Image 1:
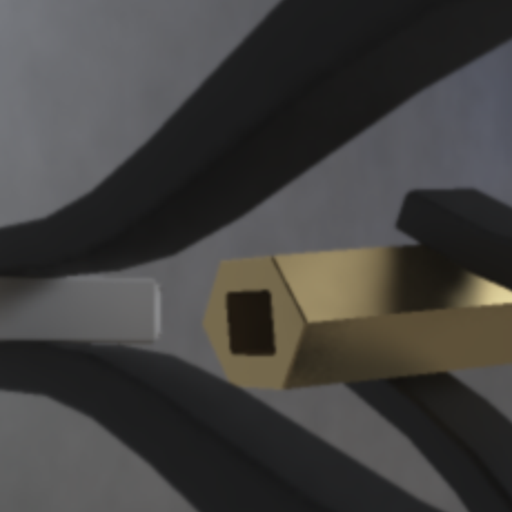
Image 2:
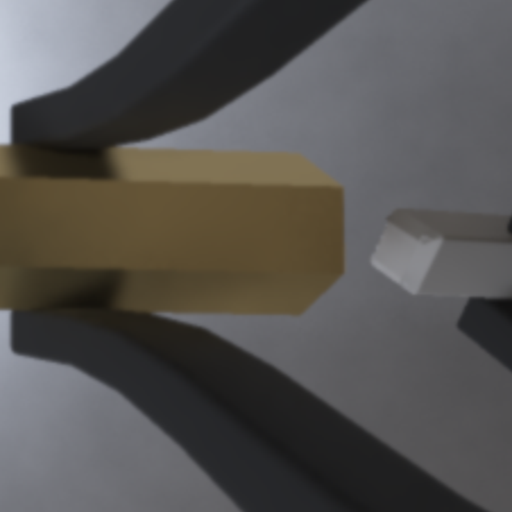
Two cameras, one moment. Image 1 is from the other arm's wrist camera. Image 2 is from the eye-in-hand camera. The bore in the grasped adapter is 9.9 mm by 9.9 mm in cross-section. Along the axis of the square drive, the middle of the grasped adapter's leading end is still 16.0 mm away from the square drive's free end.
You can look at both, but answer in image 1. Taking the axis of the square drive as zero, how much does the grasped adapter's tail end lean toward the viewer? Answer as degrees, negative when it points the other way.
-7
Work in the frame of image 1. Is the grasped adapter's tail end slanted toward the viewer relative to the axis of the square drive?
No
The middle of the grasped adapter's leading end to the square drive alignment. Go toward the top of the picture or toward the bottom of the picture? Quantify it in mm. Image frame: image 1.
1.5 mm up
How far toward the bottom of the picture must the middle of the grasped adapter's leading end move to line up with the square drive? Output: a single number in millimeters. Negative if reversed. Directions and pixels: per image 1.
-1.5
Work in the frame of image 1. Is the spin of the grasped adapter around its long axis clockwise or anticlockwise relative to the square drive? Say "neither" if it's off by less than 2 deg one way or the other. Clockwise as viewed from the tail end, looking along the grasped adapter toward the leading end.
neither
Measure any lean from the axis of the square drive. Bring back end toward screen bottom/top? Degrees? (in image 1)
Toward screen bottom, 5°
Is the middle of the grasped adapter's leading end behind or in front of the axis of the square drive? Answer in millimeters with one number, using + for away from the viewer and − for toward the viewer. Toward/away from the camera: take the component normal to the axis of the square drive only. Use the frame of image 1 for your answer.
0.3
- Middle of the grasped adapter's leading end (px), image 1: (249, 323)
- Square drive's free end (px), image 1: (150, 311)
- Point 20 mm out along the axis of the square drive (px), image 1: (275, 313)
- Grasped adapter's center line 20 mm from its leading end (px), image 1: (359, 312)
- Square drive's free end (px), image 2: (395, 249)
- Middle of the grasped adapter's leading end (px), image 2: (301, 233)
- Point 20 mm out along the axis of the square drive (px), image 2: (274, 243)
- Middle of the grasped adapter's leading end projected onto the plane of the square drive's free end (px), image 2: (398, 239)
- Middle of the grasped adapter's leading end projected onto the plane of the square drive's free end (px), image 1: (148, 322)
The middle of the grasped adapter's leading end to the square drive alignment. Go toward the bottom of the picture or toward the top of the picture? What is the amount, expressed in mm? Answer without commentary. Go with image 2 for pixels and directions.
1.5 mm down
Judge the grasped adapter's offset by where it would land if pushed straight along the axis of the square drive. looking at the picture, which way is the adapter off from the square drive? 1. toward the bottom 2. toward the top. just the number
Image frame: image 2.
2
